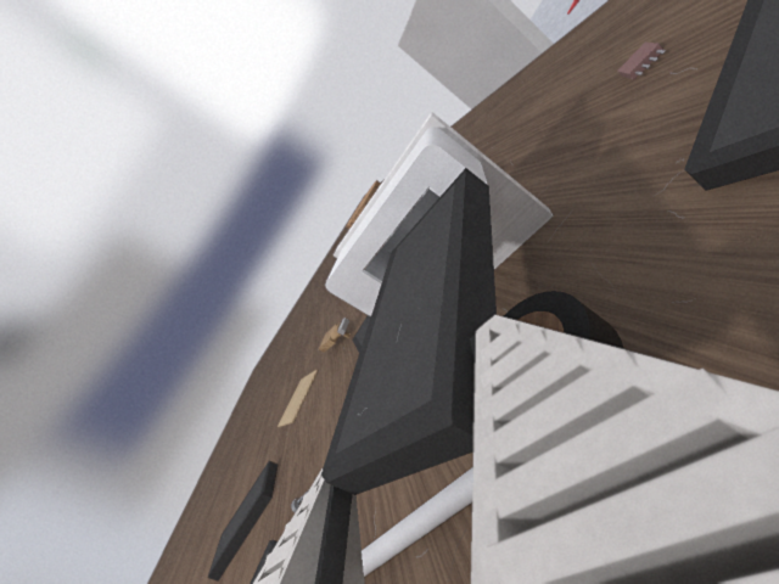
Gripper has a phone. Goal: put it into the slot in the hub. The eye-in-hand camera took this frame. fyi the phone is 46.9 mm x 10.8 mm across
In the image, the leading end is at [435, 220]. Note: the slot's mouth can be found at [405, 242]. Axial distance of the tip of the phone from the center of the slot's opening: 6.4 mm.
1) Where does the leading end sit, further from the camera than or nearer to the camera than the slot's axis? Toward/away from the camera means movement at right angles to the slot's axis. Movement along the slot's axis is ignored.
Nearer
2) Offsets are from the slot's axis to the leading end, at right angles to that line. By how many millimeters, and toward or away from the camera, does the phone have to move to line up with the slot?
14.6 mm away from the camera.
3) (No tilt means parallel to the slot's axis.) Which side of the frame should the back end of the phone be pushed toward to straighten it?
Right
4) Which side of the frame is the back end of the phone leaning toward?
Left
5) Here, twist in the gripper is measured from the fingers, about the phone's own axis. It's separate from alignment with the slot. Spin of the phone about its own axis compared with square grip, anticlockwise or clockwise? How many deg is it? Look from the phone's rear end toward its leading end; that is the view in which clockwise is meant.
Clockwise, 0.1 degrees
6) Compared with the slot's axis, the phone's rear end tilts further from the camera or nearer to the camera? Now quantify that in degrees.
Further, 5.8 degrees
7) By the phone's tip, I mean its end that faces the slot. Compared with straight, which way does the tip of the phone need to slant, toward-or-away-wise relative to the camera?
Away from the camera
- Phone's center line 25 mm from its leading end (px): [429, 256]
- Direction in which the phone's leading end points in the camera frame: [0.19, -0.66, 0.73]
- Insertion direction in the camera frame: [0.12, -0.59, 0.80]
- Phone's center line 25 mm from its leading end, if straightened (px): [434, 251]
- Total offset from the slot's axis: 18.5 mm
